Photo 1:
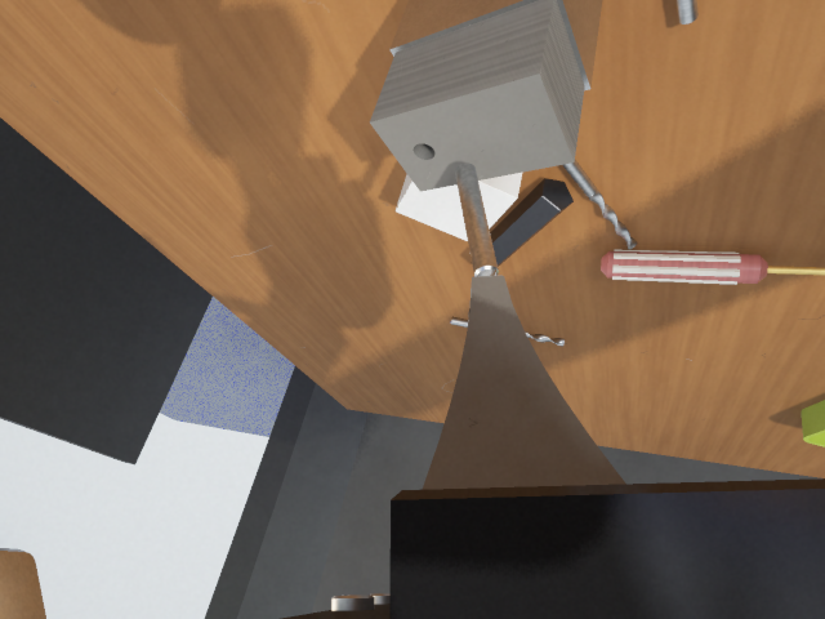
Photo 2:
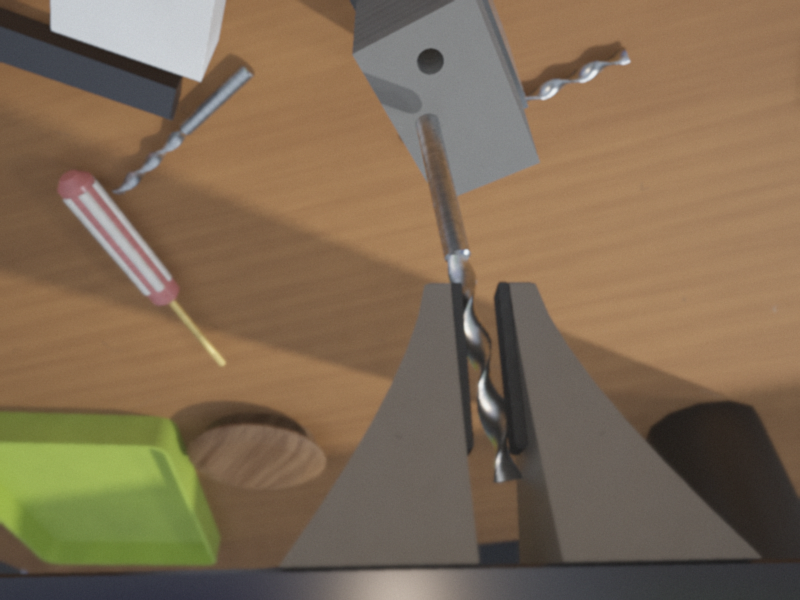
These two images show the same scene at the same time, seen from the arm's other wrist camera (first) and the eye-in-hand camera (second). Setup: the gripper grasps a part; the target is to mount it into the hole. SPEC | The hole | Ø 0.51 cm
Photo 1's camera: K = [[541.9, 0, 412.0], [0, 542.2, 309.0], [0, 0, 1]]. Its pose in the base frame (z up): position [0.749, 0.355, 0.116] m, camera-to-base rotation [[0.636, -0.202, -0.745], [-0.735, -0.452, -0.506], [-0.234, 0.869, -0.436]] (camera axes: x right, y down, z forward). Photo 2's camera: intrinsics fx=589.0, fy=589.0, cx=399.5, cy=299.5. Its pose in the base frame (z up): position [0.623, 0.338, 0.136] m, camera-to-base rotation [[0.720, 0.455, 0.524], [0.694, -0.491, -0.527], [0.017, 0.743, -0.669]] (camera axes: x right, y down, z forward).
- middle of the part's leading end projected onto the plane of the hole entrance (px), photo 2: (425, 111)
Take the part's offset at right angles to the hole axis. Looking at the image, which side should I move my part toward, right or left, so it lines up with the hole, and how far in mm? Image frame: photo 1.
Left, 10 mm
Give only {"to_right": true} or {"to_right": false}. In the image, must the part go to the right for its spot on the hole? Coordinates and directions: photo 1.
{"to_right": false}
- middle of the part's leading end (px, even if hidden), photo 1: (465, 170)
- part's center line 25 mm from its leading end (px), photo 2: (451, 229)
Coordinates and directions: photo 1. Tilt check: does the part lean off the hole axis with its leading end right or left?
left
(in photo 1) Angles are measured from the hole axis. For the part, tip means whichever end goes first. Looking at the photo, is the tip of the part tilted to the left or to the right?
To the left.
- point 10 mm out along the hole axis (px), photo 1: (414, 185)
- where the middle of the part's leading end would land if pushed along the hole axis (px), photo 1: (467, 159)
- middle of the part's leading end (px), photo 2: (426, 120)
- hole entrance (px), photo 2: (430, 61)
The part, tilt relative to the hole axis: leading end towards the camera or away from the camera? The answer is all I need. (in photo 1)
away
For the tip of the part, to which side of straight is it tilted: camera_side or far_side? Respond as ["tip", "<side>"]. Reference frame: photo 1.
["tip", "far_side"]
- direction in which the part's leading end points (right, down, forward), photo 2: [-0.16, -0.91, 0.39]
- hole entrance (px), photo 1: (424, 151)
